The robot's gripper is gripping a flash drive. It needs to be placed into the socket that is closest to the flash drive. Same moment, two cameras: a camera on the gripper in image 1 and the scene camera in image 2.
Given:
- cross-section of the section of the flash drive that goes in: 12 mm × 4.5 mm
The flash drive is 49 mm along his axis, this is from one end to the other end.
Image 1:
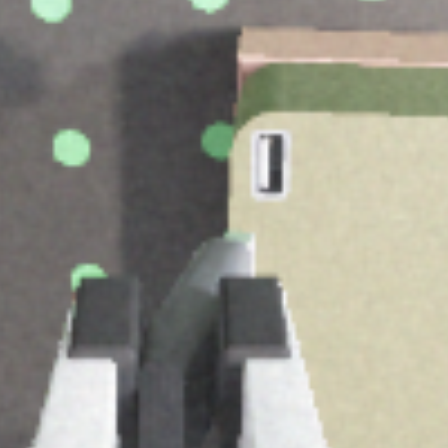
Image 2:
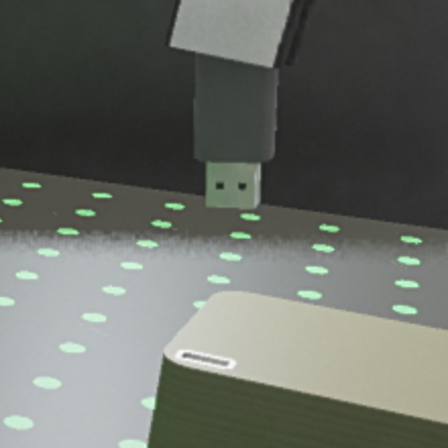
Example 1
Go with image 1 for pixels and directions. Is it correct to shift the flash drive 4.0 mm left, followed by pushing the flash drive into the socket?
No. That move goes the wrong way. Tilt the flash drive's back end 9° right and 7° away from the camera, pivoting on its tip. Shift the flash drive 4.0 mm right. Then slide it straight in.
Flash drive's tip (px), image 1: (239, 266)
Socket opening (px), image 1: (270, 164)
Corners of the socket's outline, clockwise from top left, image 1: (257, 134), (284, 135), (281, 194), (255, 193)
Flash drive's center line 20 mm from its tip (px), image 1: (213, 315)
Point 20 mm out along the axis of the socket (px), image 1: (267, 207)
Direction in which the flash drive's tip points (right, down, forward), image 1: [0.24, -0.23, 0.94]
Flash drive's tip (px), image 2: (232, 204)
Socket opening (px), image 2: (205, 359)
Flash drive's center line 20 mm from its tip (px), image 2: (234, 125)
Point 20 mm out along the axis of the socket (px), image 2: (219, 287)
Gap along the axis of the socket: 42.5 mm
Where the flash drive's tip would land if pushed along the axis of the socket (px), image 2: (201, 364)
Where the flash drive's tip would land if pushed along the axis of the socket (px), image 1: (249, 163)
